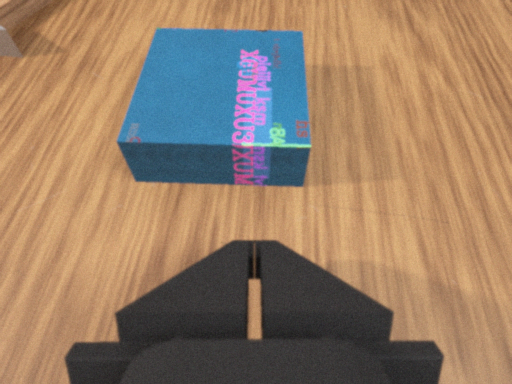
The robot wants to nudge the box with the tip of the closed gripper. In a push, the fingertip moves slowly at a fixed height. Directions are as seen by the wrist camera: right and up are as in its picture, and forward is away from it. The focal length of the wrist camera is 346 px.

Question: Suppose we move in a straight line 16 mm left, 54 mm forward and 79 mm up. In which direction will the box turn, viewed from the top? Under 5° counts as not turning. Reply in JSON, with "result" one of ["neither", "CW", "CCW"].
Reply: {"result": "neither"}

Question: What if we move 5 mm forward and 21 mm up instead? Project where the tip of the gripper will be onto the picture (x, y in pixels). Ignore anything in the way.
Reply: [254, 201]

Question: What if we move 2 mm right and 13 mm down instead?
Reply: [258, 281]
